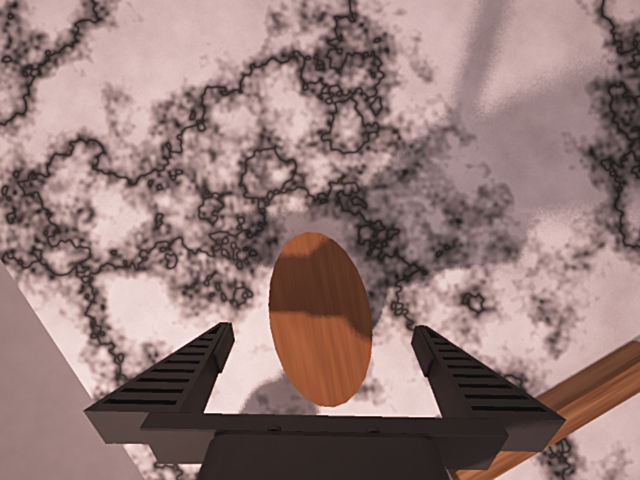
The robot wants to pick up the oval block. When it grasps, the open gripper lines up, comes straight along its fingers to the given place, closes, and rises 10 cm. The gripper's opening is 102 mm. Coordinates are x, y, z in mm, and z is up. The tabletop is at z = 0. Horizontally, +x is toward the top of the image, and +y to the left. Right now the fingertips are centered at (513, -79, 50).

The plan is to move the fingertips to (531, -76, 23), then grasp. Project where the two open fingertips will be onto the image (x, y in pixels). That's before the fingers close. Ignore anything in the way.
(242, 290) and (391, 292)

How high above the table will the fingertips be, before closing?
23 mm

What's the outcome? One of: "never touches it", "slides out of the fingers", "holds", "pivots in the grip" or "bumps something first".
holds
